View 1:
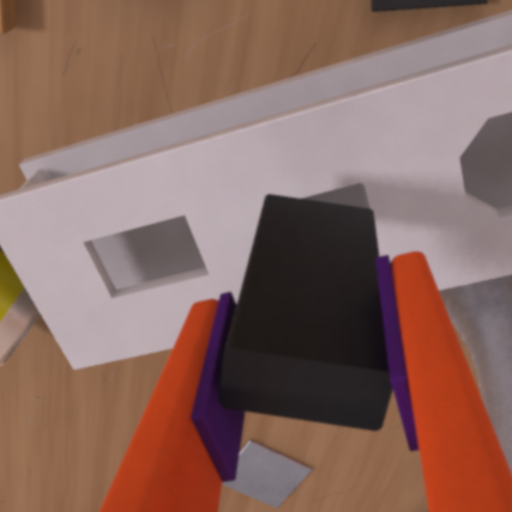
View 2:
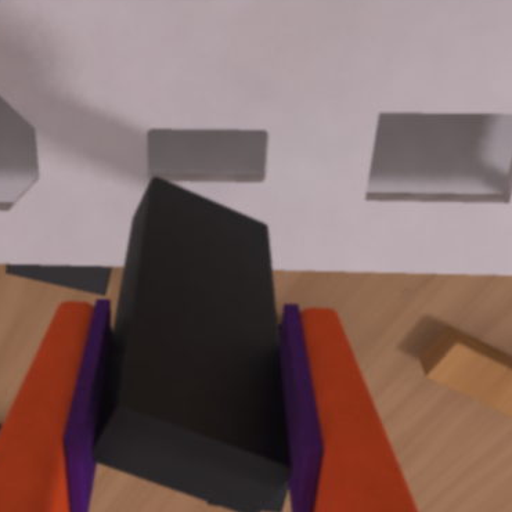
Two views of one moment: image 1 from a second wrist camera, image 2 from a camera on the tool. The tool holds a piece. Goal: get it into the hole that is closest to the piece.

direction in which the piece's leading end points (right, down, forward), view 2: [0.08, -0.63, 0.77]
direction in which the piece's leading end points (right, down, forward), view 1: [0.09, -0.52, 0.85]
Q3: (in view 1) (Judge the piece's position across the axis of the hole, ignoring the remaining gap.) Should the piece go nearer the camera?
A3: No
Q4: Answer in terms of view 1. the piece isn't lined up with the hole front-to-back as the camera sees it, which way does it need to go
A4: back, away from the camera
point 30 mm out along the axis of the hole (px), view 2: (205, 212)
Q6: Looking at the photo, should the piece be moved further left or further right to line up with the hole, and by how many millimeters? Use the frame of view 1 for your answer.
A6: Further right, 1.0 mm
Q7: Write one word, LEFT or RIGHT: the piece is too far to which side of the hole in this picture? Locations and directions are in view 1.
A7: LEFT
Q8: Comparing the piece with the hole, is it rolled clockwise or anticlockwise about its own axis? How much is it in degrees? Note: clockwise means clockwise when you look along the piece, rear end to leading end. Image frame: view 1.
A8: clockwise, 24°
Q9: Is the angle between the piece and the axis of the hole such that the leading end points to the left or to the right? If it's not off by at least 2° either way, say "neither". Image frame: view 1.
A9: neither
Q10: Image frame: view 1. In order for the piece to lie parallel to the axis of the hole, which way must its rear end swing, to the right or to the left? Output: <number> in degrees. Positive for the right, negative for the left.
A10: +1
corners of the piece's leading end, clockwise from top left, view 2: (152, 174), (270, 225), (243, 269), (130, 222)
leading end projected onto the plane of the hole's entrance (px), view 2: (201, 186)
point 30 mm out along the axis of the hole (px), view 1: (319, 270)
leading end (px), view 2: (200, 223)
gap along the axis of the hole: 19.9 mm
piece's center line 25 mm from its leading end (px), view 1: (313, 269)
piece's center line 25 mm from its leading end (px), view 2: (197, 292)
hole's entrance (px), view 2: (206, 156)
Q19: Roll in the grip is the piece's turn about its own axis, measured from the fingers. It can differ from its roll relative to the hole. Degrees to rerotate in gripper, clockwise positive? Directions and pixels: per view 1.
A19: -24°
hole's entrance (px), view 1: (320, 214)
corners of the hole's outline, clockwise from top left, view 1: (266, 207), (363, 181), (373, 221), (279, 244)
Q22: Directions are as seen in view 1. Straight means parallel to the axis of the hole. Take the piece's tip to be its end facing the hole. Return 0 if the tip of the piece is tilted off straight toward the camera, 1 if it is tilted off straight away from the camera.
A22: 1
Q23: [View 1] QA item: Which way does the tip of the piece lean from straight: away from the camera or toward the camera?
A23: The tip leans 4° away from the camera.
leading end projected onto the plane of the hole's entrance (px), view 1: (316, 190)
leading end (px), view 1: (316, 223)
